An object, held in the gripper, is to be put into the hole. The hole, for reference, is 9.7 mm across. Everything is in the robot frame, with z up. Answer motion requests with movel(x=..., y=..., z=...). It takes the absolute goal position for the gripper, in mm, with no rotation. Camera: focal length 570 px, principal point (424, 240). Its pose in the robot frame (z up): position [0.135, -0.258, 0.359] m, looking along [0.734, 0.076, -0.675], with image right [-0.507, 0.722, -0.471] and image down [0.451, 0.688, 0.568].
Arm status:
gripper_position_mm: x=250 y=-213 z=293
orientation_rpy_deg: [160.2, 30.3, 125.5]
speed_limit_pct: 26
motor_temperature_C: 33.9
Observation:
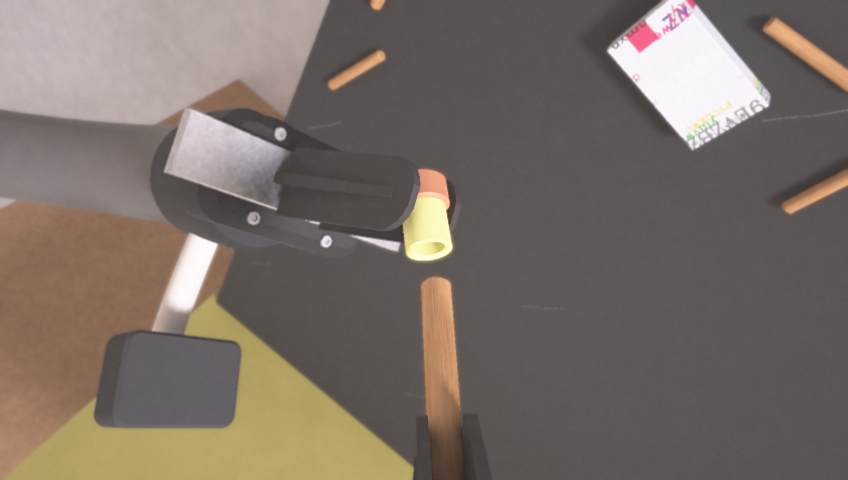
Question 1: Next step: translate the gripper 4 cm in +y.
movel(x=250, y=-173, z=293)
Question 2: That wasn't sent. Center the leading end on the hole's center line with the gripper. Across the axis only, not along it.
movel(x=257, y=-210, z=290)
